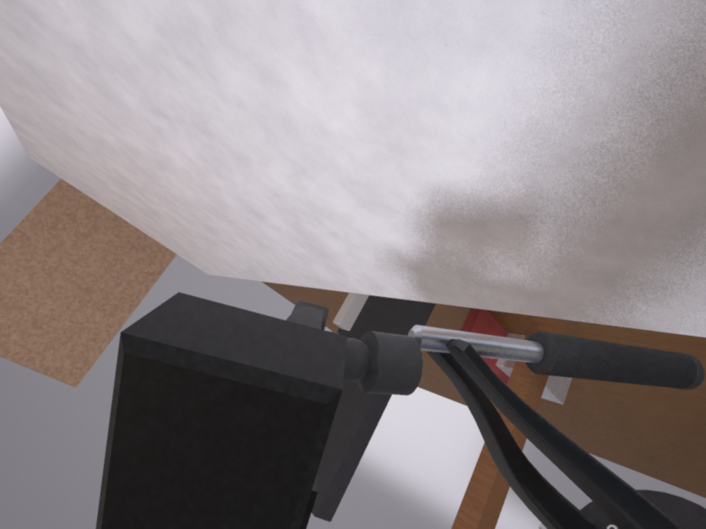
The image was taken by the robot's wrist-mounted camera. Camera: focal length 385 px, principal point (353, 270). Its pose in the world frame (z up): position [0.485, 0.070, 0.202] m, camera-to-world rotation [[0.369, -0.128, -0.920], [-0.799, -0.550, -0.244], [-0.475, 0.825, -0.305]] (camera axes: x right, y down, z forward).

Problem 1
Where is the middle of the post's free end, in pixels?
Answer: (411, 336)
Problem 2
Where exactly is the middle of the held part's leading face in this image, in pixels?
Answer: (407, 365)
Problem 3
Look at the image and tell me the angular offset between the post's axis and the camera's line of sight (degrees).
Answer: 60°
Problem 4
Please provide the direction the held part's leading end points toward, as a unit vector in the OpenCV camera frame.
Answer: [0.92, 0.17, 0.35]
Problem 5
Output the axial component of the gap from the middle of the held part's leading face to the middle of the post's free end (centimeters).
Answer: 0.2 cm
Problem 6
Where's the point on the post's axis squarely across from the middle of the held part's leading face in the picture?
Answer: (405, 335)
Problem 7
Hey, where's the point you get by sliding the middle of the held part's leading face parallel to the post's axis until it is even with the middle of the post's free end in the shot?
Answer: (413, 365)
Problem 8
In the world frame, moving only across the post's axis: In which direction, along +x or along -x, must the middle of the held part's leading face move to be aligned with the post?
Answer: -x
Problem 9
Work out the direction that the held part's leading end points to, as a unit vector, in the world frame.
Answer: [0.00, -0.91, -0.40]
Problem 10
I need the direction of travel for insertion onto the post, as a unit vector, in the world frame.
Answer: [0.00, -0.91, -0.40]
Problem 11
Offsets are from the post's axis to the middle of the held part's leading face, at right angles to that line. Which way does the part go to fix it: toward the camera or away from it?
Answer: Away from the camera, 3 mm.
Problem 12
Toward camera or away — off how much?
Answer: 3 mm toward the camera.
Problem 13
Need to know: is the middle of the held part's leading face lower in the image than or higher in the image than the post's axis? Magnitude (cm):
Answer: Lower, 0.9 cm
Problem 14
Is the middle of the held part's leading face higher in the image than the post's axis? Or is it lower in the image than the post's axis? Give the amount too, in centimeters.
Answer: Lower, 0.9 cm
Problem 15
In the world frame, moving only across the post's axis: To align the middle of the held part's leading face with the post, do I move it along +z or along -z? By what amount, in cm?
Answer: -z, 0.8 cm
